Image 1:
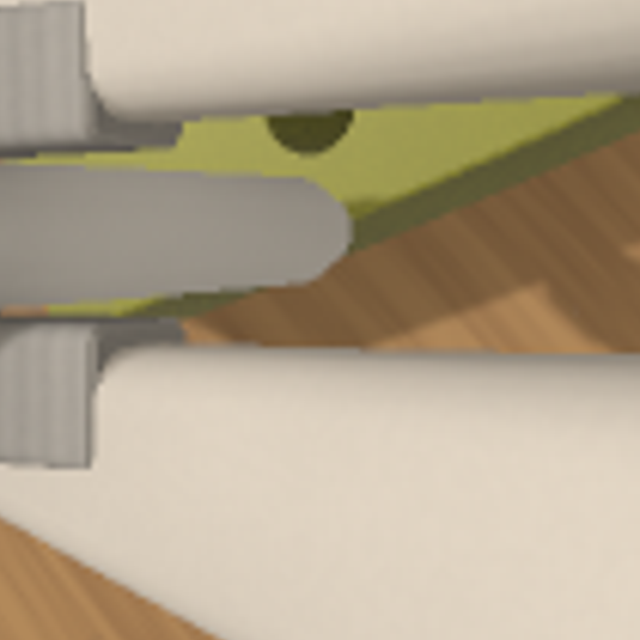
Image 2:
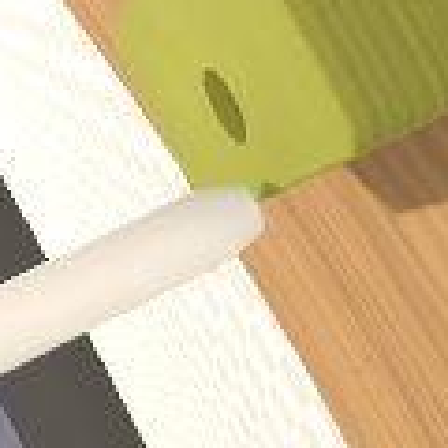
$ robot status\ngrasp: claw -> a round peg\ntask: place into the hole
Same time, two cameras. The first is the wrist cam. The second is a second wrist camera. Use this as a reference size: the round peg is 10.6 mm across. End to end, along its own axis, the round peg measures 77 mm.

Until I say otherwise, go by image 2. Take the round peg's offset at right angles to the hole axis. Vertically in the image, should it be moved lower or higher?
Higher
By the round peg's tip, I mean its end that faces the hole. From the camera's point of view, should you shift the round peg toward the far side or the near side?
The near side
